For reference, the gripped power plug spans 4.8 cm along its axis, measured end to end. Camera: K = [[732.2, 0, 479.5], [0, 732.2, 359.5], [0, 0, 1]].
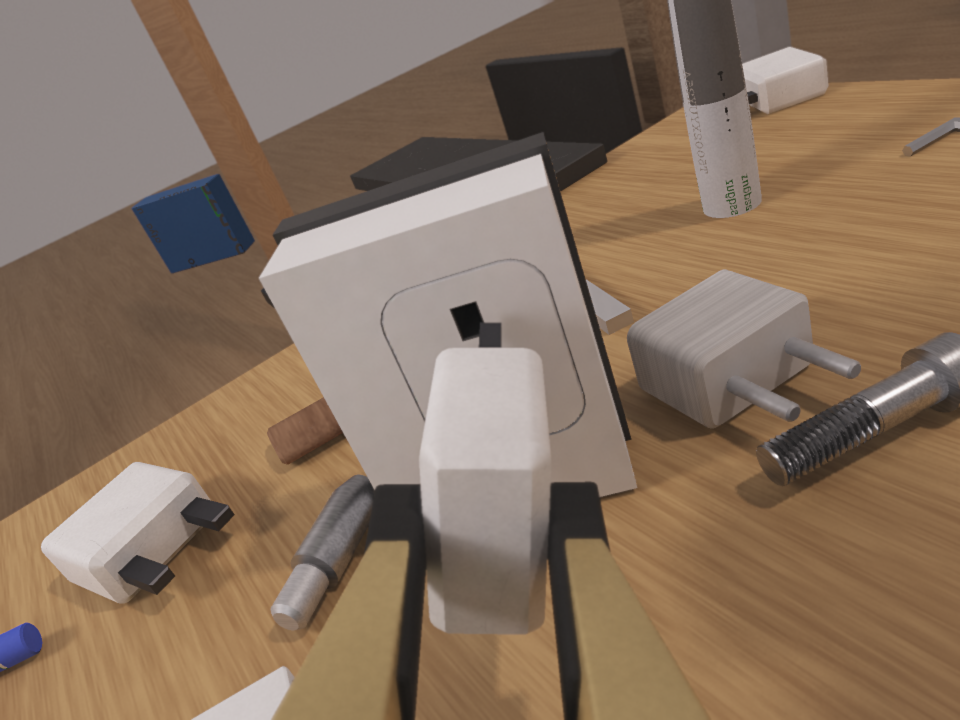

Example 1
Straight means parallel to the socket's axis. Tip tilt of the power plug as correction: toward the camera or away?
As correction, the tip should be tilted 3.3° toward the camera.

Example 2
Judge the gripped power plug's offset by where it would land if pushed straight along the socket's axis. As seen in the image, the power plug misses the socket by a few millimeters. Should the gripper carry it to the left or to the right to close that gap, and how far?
To the left, 0.9 mm

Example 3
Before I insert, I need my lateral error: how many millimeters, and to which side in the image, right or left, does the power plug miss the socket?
0.9 mm, right

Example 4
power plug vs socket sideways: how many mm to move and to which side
0.9 mm, left

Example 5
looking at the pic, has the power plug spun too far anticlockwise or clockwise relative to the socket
clockwise
